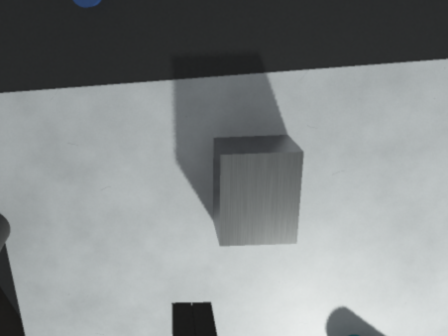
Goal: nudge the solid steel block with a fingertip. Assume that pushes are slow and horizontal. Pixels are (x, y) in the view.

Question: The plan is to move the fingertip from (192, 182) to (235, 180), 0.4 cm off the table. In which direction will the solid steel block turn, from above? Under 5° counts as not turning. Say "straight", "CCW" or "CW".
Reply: straight
